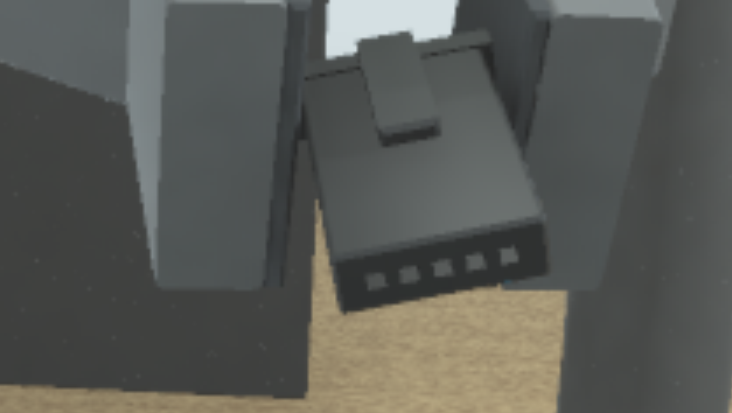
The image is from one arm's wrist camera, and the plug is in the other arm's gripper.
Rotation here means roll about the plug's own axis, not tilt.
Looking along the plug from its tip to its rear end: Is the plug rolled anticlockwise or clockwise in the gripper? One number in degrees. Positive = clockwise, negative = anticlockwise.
-14
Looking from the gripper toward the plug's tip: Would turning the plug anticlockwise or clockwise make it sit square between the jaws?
Anticlockwise
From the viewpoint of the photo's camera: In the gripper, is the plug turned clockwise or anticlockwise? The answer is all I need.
Anticlockwise
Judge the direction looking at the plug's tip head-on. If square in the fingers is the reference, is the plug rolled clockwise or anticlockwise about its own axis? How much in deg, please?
14° anticlockwise
